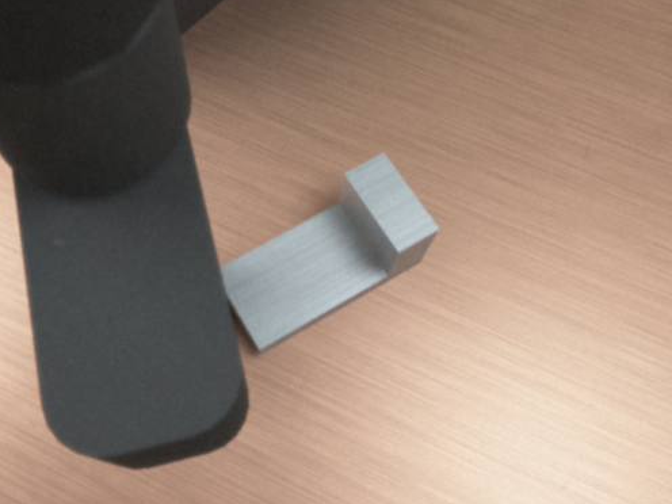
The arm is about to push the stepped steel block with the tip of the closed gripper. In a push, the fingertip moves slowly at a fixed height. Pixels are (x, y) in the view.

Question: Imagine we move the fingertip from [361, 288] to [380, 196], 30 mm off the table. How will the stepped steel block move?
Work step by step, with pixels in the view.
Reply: In the view, it goes mostly up.
The center of mass is at [344, 247]. Projected to the push's height, it's at [348, 229].
The push's line passes right of the center of mass.
Pushing up, right of the center of mass, turns it counterclockwise.
Answer: It slides, and turns counterclockwise by about 30° (seen from above).
